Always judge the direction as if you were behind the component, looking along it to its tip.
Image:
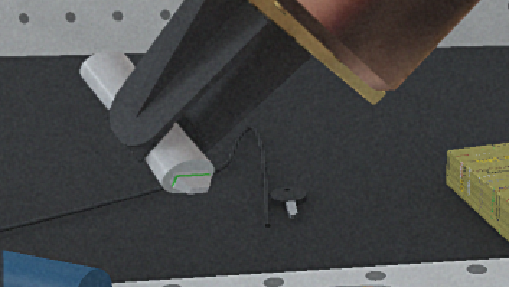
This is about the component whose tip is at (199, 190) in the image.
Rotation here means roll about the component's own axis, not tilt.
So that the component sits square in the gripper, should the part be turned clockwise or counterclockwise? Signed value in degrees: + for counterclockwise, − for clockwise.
24

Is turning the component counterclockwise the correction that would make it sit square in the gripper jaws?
yes
